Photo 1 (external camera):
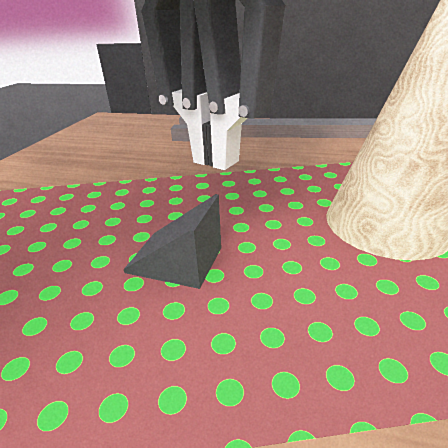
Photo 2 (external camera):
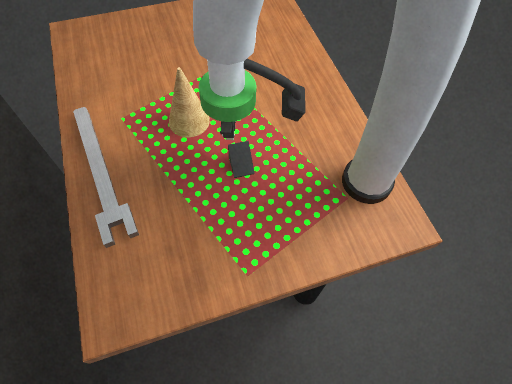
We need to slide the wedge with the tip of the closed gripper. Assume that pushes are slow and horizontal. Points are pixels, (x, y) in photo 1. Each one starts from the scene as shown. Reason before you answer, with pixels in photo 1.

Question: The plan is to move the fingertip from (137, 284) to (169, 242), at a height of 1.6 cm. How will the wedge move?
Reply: Center of mass: (182, 244)
Looking along the push, its line passes 0.7 cm left of the center of mass.
Pushing on the left turns it clockwise.
Answer: It slides, and turns clockwise by about 15° (seen from above).

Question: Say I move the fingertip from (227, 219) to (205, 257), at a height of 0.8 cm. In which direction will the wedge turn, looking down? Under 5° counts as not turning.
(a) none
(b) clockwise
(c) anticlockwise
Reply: Center of mass: (182, 244)
Looking along the push, its line passes 1.4 cm left of the center of mass.
Pushing on the left turns it clockwise.
Answer: b

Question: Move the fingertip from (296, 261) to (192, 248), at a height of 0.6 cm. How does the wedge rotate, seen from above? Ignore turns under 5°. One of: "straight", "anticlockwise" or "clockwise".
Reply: Center of mass: (182, 244)
Looking along the push, its line passes 0.7 cm right of the center of mass.
Pushing on the right turns it counterclockwise.
Answer: anticlockwise

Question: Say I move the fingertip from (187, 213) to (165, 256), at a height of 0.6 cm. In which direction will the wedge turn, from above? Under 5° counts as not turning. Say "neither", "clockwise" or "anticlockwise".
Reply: Center of mass: (182, 244)
Looking along the push, its line passes 1.1 cm right of the center of mass.
Pushing on the right turns it counterclockwise.
Answer: anticlockwise

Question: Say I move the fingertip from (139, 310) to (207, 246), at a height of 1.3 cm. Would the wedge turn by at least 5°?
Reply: Center of mass: (182, 244)
Looking along the push, its line passes 1.3 cm right of the center of mass.
Pushing on the right turns it counterclockwise.
Answer: Yes
